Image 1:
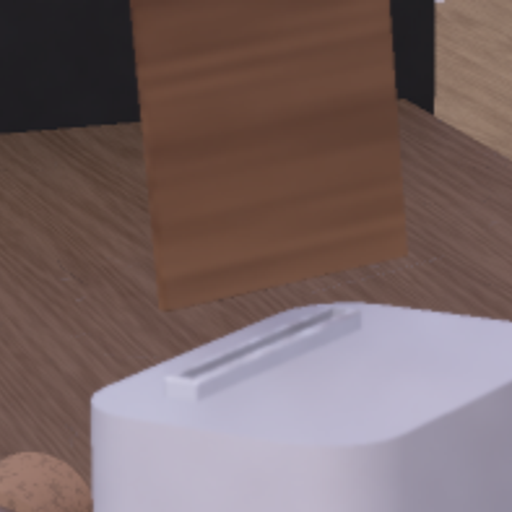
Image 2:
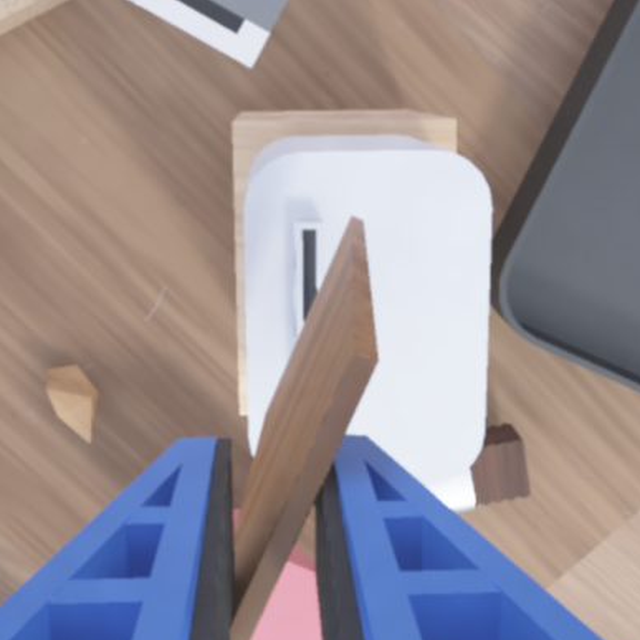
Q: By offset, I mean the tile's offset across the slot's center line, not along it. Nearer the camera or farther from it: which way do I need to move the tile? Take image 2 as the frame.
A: Farther from it.
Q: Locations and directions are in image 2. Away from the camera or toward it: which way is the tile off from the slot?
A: toward
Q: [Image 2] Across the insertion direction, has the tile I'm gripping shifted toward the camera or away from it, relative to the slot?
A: It has shifted toward the camera.
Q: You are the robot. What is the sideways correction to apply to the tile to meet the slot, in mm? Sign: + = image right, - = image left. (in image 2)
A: -1.1 mm
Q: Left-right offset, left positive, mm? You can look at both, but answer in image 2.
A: -1.1 mm
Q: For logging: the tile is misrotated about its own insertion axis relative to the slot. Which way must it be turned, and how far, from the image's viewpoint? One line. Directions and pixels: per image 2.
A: counterclockwise 23 degrees
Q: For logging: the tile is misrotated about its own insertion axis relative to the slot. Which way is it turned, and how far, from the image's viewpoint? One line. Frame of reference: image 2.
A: clockwise 23 degrees
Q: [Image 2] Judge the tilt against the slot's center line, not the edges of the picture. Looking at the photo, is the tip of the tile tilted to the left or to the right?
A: To the right.
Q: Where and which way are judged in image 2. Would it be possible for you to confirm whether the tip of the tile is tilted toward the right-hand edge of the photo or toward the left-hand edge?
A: It is tilted toward the right-hand edge.
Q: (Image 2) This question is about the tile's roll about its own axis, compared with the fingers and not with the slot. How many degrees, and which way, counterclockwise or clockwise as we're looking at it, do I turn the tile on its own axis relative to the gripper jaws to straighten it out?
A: 23 degrees counterclockwise
